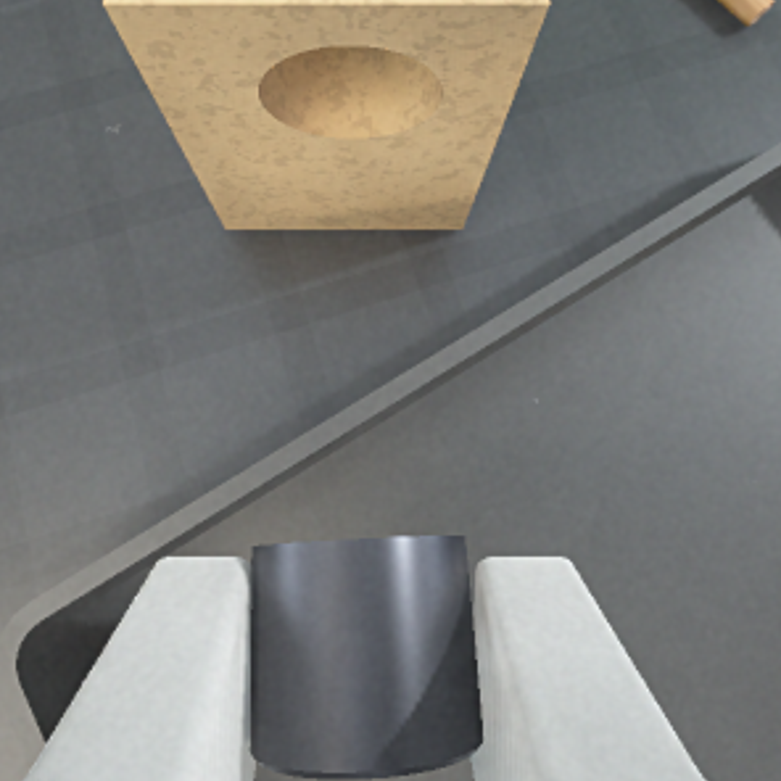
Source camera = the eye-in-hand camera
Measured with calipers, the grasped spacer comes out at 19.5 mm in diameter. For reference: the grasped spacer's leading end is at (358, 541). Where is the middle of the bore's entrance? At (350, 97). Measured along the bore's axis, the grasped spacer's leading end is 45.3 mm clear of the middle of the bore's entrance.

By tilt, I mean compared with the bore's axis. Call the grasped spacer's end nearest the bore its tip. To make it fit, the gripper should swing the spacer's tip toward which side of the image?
Right
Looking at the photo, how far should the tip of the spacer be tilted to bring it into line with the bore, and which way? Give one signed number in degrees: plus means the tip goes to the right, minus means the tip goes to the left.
3°
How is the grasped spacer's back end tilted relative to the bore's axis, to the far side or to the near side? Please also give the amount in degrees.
5° to the near side
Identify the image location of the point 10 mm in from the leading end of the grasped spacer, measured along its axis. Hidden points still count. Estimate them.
(364, 664)
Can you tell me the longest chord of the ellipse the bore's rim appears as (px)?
185
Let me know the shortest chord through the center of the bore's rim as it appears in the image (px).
92
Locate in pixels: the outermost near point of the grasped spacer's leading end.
(359, 538)
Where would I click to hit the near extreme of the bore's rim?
(350, 45)
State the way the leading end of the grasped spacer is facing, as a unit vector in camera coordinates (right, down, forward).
[-0.05, -0.93, 0.36]
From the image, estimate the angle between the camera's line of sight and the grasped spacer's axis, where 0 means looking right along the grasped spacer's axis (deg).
89
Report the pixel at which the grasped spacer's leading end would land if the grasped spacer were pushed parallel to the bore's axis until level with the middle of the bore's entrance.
(359, 98)
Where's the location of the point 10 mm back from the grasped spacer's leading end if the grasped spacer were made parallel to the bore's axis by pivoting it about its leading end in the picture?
(358, 662)
